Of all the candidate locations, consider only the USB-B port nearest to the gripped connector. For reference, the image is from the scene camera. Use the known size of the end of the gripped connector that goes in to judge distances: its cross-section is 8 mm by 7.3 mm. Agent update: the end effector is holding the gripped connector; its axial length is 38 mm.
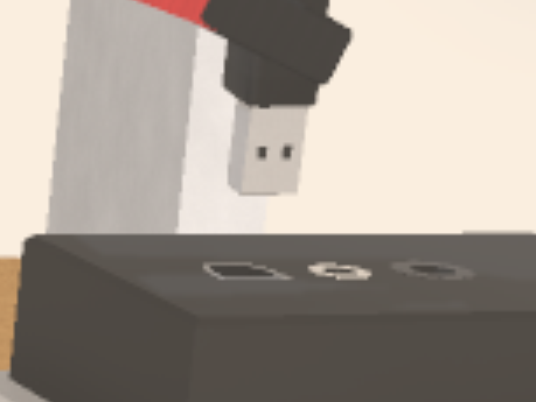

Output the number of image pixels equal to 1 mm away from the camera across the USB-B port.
1.5
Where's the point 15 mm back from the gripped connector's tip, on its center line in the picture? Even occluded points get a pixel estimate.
(271, 74)
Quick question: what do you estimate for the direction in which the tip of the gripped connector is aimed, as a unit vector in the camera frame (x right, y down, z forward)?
[-0.12, 0.99, 0.10]
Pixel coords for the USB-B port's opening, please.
(242, 272)
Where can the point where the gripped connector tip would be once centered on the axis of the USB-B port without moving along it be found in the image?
(251, 187)
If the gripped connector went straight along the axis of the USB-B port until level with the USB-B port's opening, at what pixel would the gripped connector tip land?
(248, 272)
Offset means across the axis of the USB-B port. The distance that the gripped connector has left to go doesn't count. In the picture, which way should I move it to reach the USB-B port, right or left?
left
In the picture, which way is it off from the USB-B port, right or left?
right
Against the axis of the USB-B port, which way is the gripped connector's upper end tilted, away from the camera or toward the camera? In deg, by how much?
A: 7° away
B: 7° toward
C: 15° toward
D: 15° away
B
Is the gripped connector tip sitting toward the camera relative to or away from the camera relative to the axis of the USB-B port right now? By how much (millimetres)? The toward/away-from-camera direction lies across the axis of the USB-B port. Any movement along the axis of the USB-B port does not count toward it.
Hard to tell from this view: probably between 8 mm toward and 2 mm away. A closer look or another angle would help.
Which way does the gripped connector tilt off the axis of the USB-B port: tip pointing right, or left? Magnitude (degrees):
Left, 1°
